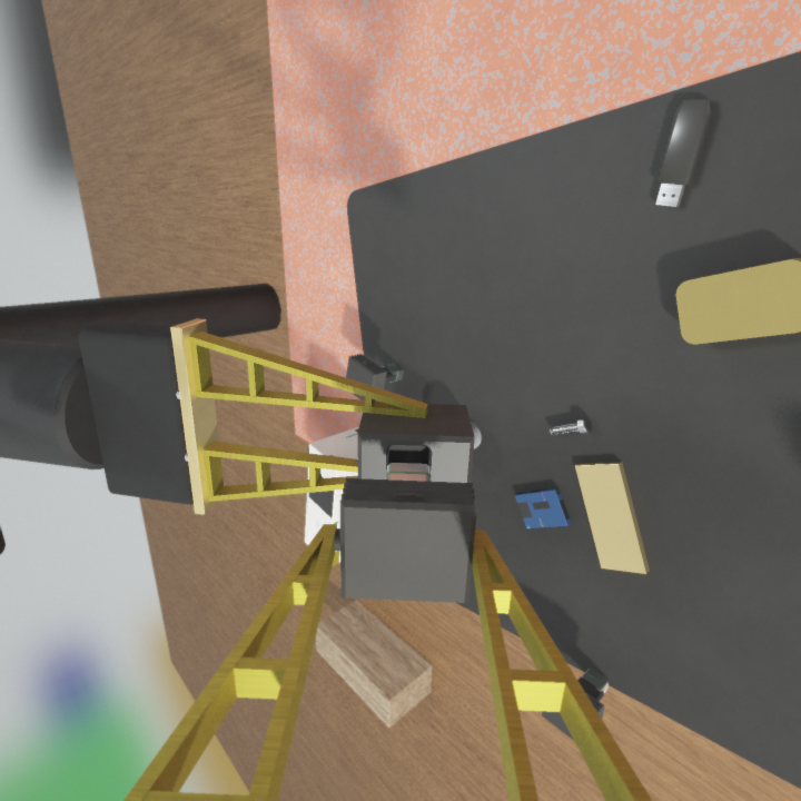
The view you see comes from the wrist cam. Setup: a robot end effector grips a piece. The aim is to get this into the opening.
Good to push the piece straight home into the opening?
Yes. It's lined up and straight, so push it straight in.
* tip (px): (408,476)
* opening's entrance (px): (408,460)
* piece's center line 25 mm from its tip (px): (407,510)
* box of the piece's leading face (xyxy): [387, 462, 429, 490]
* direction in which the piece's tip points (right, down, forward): [0.03, -0.34, 0.94]
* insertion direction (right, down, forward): [0.03, -0.34, 0.94]
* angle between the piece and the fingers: 0°
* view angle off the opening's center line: 27°
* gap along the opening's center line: 14.5 mm
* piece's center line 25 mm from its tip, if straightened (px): (407,510)
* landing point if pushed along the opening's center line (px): (408,460)
